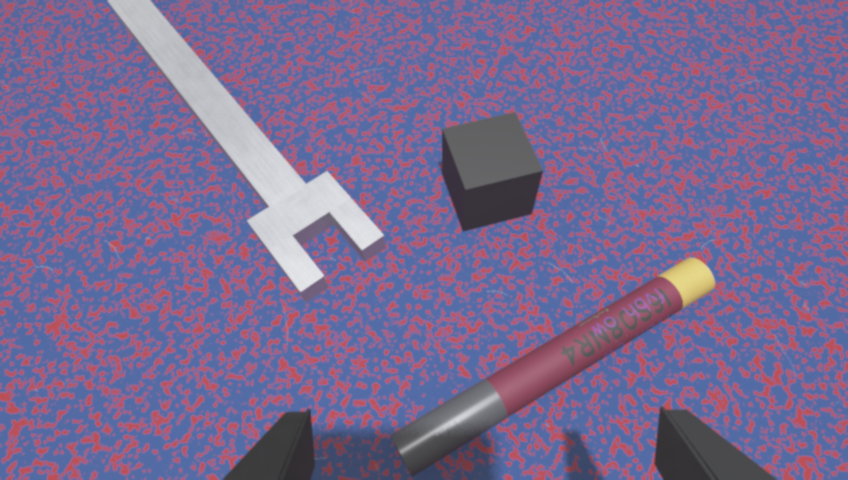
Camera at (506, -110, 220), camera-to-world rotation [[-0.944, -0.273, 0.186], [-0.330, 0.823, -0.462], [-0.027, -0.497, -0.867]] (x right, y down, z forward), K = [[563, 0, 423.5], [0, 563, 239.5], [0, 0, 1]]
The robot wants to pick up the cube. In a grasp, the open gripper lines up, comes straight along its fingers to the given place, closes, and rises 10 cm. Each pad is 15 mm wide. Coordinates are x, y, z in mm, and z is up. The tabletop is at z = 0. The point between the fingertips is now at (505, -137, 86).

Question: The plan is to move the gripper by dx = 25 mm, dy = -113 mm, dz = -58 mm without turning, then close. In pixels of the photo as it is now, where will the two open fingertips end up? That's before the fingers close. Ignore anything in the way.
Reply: (400, 177) and (587, 174)

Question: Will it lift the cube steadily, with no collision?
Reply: Yes

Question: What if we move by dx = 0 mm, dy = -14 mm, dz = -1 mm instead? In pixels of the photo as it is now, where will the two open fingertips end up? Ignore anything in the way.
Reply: (337, 381) and (663, 379)

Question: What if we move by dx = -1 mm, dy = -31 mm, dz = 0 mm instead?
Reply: (368, 320) and (679, 317)

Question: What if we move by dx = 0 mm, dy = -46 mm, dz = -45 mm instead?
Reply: (397, 326) and (631, 324)

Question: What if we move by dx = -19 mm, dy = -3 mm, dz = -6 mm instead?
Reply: (399, 456) and (735, 454)

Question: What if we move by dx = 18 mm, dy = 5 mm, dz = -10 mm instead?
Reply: (246, 438) and (564, 437)

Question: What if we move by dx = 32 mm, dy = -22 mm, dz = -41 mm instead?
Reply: (274, 360) and (519, 358)

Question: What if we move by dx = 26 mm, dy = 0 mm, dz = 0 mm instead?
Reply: (213, 399) and (543, 397)
